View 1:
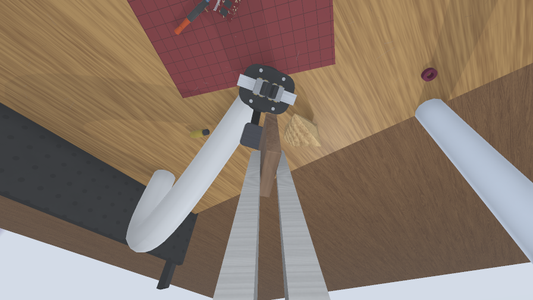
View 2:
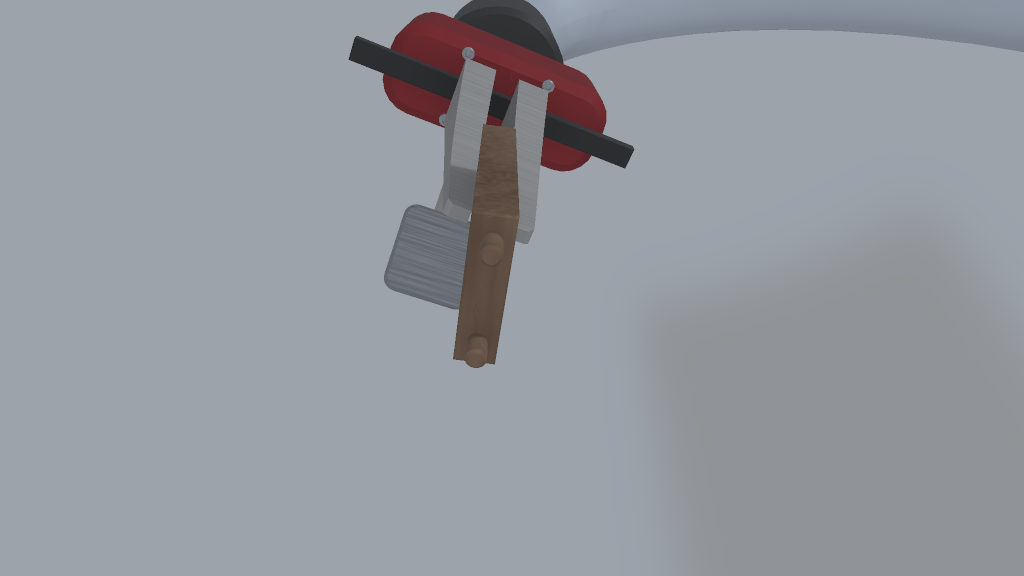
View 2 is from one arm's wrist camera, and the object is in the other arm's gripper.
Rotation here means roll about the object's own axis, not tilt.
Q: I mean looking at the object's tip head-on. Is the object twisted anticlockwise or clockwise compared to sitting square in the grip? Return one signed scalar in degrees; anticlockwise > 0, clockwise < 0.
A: 13
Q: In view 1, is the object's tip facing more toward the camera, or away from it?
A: Away
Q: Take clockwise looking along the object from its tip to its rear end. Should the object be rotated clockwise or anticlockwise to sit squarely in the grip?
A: Clockwise
